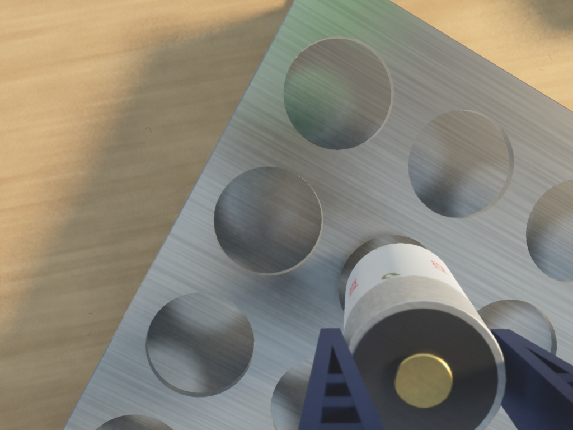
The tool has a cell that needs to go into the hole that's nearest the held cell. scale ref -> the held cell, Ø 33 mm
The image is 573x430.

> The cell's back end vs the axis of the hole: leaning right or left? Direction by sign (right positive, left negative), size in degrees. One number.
-11
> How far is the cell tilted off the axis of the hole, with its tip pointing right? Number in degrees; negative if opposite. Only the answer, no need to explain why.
11
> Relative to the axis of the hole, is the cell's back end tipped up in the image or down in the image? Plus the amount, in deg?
Down, 1°
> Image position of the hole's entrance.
(391,287)
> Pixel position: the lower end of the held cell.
(400,296)
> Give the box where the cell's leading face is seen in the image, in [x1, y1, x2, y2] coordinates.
[345, 243, 455, 348]
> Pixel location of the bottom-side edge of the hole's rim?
(390,339)
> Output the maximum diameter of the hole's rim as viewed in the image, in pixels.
107 px
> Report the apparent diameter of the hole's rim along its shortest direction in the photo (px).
102 px
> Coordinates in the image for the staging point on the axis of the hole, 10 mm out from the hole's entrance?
(399,295)
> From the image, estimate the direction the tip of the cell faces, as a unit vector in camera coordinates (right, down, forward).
[0.11, -0.14, 0.98]
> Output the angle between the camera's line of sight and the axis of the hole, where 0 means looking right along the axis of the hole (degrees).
20°
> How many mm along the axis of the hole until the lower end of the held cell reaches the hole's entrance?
10.3 mm
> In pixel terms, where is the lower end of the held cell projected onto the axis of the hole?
(399,295)
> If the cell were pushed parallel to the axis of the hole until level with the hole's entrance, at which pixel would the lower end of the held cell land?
(391,288)
